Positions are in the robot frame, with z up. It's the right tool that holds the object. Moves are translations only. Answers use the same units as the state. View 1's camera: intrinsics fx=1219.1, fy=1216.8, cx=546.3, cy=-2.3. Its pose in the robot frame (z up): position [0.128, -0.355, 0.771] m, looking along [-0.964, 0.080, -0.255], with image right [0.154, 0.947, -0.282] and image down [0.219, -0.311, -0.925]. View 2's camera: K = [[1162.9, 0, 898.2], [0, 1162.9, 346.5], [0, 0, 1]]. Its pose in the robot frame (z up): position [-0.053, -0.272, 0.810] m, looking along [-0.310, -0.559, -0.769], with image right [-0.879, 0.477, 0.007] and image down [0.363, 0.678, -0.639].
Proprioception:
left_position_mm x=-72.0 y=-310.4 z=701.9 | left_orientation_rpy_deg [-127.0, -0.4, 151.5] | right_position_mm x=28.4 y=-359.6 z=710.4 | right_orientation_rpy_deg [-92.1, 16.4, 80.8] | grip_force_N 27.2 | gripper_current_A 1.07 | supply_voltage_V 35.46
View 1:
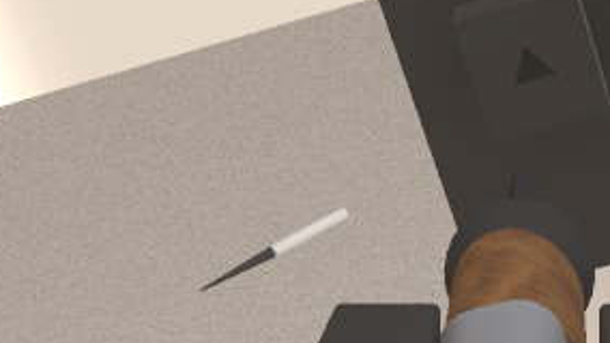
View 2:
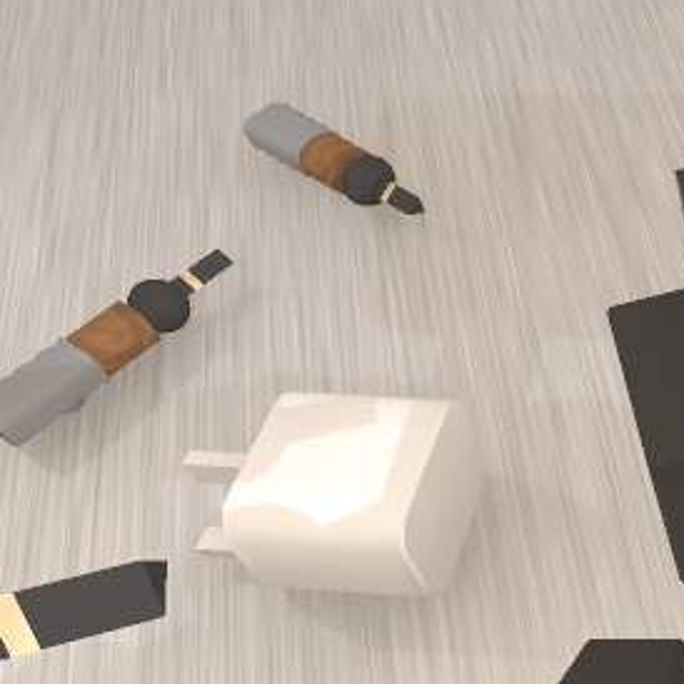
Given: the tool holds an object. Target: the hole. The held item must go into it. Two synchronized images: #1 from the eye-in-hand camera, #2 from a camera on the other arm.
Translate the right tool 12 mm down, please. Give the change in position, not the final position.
x=0.0 y=0.0 z=-12.0
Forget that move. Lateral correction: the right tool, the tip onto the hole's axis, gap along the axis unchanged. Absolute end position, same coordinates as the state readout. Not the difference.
x=28.6 y=-358.5 z=711.0
